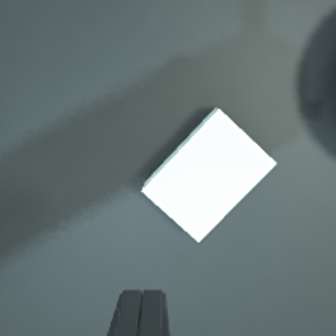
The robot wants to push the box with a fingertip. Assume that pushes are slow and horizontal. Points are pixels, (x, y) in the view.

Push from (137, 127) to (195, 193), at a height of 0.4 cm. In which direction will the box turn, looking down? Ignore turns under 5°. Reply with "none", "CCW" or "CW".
CCW
